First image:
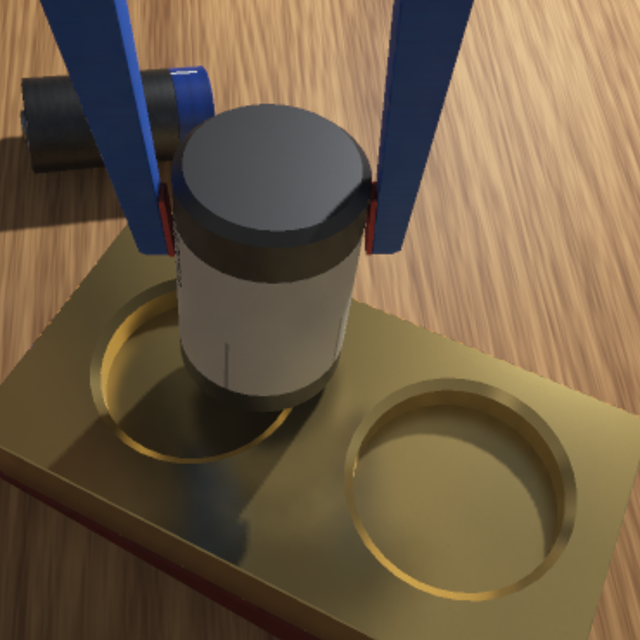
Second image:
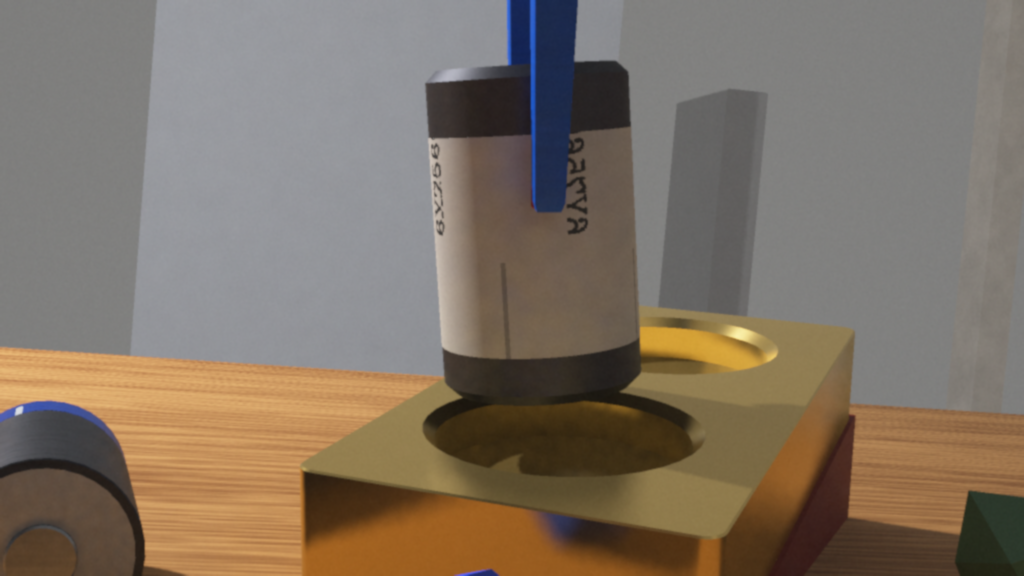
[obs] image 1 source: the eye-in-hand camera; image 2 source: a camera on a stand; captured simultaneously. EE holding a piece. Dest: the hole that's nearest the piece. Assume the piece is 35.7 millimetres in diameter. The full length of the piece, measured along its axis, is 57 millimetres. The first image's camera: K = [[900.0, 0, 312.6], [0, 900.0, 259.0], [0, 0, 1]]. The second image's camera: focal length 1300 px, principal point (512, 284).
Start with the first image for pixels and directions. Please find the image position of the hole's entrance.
(198, 362)
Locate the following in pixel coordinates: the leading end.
(260, 346)
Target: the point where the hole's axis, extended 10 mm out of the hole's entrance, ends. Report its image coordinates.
(194, 339)
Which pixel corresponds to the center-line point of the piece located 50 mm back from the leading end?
(271, 191)
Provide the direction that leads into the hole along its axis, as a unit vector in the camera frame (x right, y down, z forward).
[-0.01, 0.59, 0.81]
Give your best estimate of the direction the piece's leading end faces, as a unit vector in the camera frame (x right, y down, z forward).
[-0.08, 0.64, 0.77]
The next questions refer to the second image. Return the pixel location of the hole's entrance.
(563, 427)
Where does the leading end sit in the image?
(543, 384)
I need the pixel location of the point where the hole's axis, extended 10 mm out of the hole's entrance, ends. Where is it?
(564, 371)
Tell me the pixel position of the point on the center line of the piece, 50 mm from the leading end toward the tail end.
(528, 107)
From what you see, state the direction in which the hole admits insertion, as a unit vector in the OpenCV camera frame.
[-0.02, 0.98, 0.21]
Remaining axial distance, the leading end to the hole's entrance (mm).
3.4 mm
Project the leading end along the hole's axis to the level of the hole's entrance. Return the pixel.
(542, 402)
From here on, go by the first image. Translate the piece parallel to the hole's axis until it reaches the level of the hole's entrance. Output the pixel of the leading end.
(261, 354)
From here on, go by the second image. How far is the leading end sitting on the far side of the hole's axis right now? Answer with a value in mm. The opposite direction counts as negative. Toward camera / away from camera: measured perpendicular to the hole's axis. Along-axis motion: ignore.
13.9
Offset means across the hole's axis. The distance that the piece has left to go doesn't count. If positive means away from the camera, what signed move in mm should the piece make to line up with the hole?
-13.9 mm
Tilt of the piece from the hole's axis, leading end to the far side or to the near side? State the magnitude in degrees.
near side, 4°
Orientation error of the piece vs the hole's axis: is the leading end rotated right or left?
right
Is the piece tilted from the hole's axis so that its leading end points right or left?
right
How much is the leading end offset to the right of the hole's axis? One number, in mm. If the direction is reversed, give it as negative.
-3.7
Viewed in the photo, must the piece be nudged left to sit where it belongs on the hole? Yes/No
No
